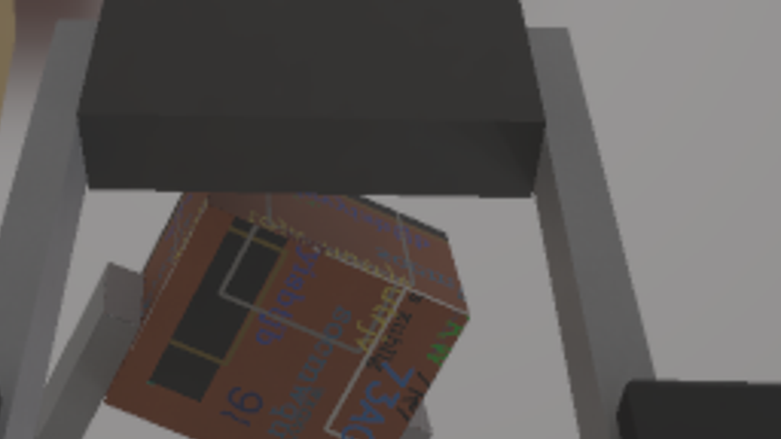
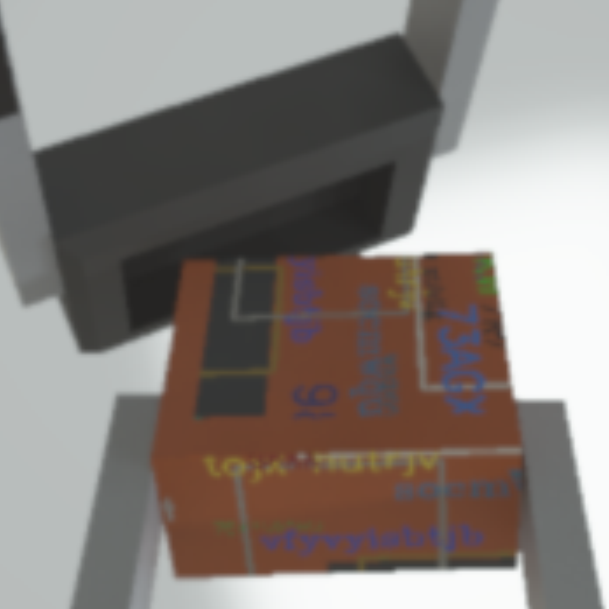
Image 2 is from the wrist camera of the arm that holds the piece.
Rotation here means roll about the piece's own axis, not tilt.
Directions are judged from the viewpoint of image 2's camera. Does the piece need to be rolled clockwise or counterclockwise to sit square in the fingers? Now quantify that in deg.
Clockwise, 3.5 degrees
